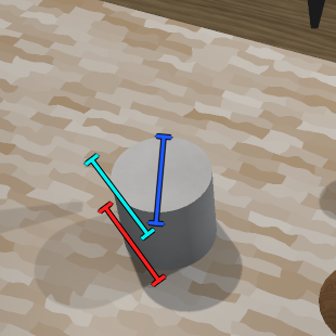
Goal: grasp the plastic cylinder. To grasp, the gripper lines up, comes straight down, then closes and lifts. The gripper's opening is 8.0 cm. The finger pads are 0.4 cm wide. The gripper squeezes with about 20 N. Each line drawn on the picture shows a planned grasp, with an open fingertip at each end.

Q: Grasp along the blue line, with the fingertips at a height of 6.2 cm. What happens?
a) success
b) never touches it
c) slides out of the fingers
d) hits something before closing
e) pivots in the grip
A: a
